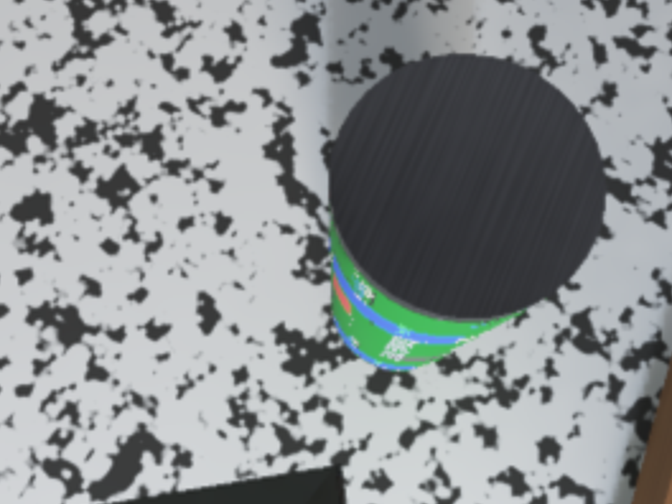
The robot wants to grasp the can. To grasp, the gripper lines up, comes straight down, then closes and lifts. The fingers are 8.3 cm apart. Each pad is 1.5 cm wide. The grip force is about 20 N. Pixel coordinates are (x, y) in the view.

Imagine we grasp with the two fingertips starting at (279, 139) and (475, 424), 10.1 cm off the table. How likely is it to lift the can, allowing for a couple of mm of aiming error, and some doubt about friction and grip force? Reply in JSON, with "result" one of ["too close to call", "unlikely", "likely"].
{"result": "too close to call"}
